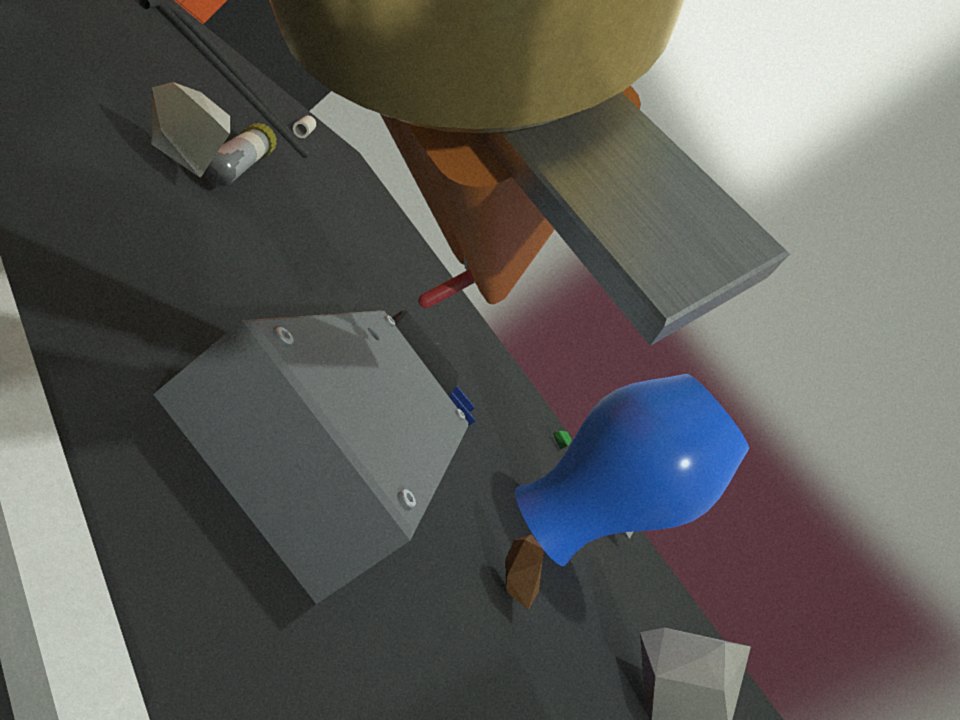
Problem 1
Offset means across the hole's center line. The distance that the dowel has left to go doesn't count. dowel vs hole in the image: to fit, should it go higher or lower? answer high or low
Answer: high
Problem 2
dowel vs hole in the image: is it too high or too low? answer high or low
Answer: low
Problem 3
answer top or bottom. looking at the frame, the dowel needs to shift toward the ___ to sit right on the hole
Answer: top
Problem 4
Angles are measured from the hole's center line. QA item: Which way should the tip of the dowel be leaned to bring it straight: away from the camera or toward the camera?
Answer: The tip should be leaned 16° away from the camera.
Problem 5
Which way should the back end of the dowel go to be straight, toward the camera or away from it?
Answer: Toward the camera, by 16°.
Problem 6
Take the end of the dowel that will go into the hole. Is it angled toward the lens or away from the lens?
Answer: Toward the lens
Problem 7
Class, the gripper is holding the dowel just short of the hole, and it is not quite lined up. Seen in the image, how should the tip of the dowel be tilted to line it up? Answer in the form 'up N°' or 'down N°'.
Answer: down 9°
